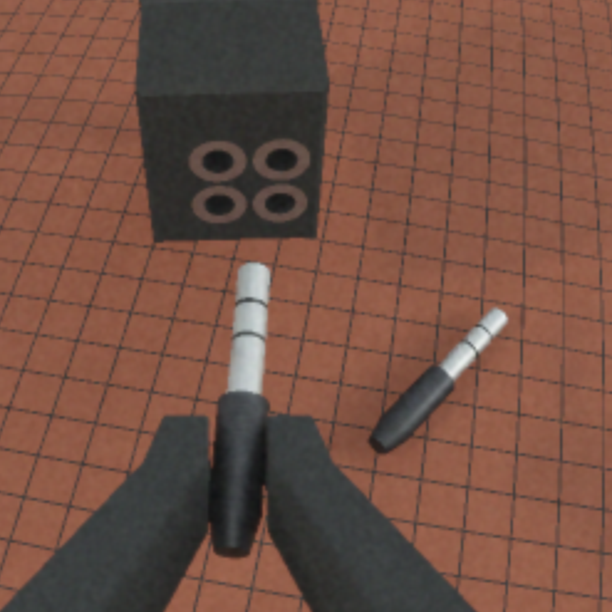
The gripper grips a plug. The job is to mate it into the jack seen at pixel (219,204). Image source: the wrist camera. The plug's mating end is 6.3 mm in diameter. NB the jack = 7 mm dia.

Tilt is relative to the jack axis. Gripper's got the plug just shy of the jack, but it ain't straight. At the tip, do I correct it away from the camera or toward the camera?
Away
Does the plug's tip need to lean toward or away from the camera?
It needs to lean away from the camera.
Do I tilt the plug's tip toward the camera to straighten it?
No.
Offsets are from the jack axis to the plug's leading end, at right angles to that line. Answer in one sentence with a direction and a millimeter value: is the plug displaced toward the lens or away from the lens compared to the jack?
It is displaced 10.6 mm toward the lens.
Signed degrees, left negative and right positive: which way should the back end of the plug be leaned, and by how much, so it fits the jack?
+6°
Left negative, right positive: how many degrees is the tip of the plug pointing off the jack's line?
6°
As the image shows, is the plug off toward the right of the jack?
Yes
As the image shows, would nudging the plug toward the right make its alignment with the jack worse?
Yes
